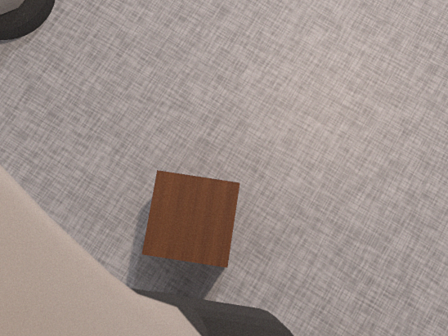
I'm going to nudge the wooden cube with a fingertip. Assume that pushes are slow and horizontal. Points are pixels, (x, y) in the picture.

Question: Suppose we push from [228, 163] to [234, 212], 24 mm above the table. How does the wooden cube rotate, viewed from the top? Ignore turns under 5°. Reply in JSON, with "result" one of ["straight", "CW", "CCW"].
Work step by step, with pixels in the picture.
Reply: In the picture, it goes mostly down.
The center of mass is at [193, 221].
The push's line passes right of the center of mass.
Pushing down, right of the center of mass, turns it clockwise.
Answer: {"result": "CW"}
